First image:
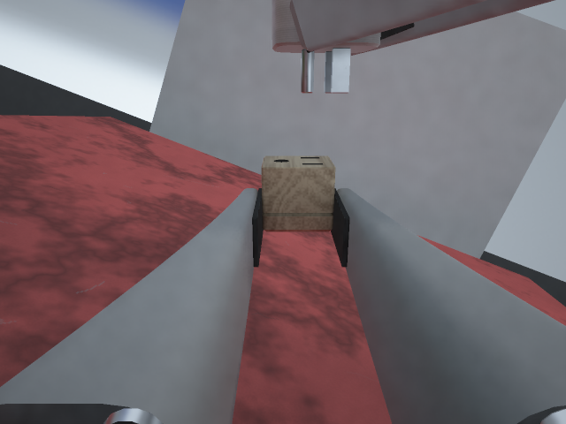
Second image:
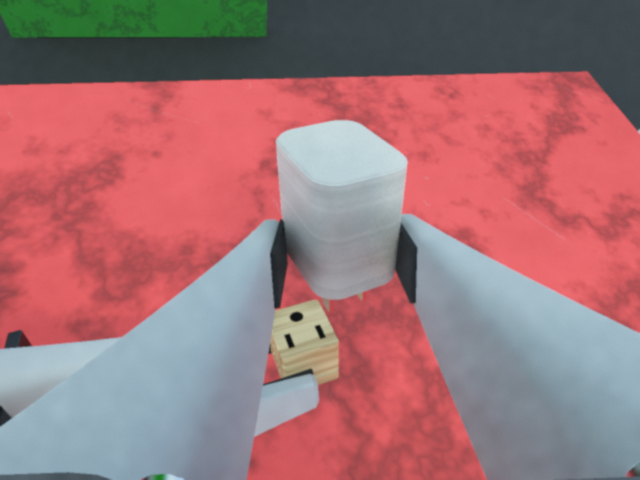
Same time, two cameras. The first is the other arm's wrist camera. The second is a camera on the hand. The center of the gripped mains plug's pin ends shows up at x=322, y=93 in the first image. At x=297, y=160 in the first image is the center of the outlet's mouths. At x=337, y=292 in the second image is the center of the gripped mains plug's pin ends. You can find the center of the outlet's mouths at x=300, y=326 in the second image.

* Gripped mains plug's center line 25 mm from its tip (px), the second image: x=337, y=236
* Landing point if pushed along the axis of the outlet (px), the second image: x=337, y=335
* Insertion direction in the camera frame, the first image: [0.00, 0.95, 0.31]
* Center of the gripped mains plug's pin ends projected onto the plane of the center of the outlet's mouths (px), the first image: x=320, y=155
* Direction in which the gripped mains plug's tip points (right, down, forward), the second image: [0.02, 0.80, 0.60]
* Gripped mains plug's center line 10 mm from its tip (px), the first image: x=323, y=65
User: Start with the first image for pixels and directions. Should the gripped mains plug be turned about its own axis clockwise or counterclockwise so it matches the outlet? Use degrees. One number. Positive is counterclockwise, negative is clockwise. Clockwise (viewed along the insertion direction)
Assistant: -6
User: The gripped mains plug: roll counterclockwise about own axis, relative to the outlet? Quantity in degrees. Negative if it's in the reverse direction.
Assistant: 6
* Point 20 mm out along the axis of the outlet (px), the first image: x=298, y=104
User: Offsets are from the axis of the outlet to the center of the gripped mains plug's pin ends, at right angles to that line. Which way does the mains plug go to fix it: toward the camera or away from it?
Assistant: Toward the camera, 12.6 mm.
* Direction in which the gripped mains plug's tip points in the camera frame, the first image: [0.00, 0.96, 0.29]
